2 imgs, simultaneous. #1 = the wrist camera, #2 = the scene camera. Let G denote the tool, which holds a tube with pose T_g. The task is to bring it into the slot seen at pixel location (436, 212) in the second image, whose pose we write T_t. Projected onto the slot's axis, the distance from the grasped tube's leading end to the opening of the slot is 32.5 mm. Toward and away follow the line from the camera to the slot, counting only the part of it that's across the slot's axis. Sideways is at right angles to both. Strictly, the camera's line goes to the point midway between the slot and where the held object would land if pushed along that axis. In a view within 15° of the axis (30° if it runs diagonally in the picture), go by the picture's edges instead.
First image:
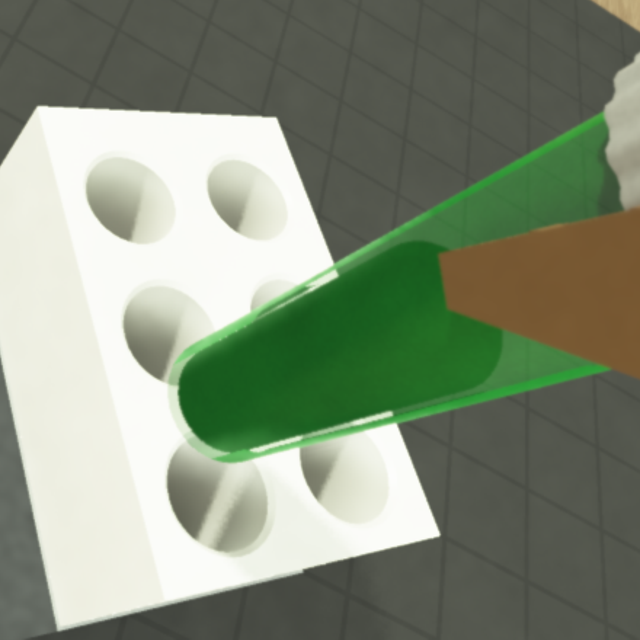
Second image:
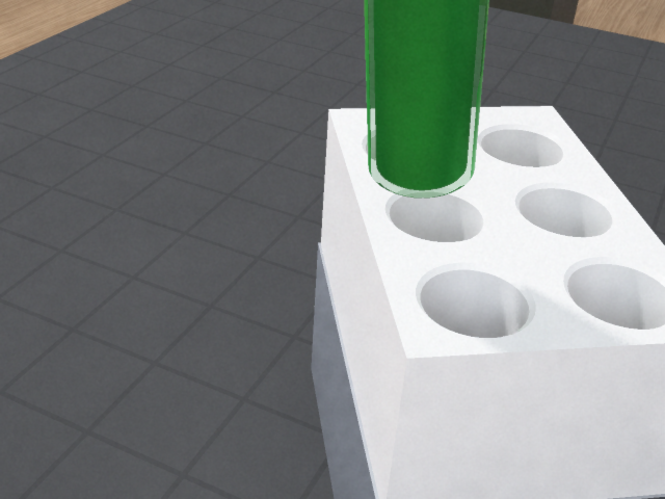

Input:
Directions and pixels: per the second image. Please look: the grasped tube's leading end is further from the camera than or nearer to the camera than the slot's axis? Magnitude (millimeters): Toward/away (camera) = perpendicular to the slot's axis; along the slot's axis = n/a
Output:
Nearer, 31 mm
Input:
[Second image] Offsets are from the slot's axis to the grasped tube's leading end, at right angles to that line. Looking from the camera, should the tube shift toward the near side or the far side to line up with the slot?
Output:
Far side
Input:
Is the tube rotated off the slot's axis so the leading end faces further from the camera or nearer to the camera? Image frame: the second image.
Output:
Further
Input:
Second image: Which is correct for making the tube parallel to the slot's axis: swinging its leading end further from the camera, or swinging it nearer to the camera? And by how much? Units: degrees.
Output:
Nearer, 8°
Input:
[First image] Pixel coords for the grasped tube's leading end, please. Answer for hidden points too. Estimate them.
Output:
(223, 399)
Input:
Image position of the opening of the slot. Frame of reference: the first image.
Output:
(174, 332)
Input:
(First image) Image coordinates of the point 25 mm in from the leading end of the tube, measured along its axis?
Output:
(283, 375)
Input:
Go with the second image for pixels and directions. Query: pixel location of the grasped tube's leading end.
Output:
(421, 167)
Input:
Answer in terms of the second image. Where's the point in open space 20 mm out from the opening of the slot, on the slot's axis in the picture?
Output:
(445, 156)
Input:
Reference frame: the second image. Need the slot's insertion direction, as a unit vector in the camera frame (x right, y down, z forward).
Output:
[-0.06, 0.81, 0.58]
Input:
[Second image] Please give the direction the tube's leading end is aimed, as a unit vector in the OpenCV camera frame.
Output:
[0.05, 0.73, 0.68]
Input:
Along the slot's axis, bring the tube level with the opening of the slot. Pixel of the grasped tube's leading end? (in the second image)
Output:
(407, 267)
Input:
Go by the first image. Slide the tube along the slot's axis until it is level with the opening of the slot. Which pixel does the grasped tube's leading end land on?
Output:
(153, 440)
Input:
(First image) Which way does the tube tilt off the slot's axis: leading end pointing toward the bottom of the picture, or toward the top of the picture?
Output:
Up
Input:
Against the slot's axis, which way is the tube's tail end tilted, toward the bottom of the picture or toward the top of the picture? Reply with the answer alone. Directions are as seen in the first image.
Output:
Down
